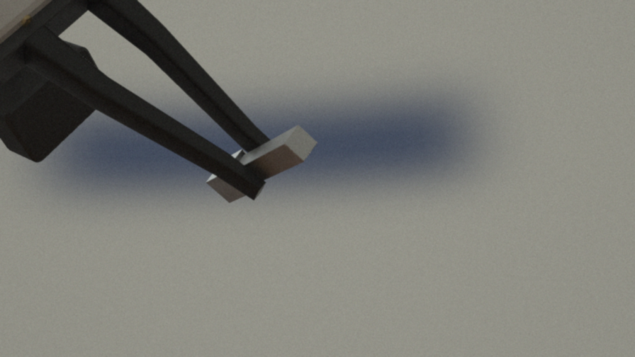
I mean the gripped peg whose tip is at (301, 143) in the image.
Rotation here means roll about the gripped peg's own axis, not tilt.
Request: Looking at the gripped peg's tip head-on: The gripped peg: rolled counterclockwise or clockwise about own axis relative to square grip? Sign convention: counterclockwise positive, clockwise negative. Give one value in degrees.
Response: 4
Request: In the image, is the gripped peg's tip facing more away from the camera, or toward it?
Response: toward
